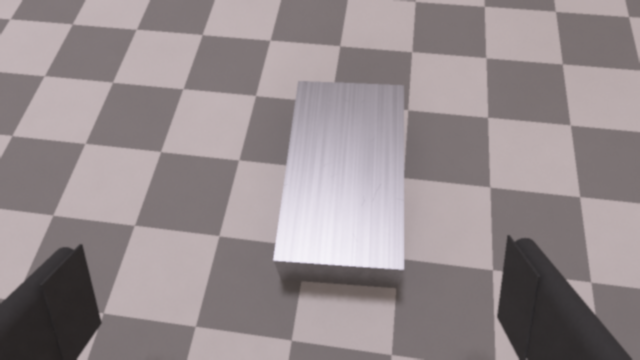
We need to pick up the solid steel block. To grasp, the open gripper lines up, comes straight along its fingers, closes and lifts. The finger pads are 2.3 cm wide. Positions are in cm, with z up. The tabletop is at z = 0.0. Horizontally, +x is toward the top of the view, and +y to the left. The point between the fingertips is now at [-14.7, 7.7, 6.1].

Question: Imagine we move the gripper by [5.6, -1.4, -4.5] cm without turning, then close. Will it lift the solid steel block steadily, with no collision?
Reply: Yes.
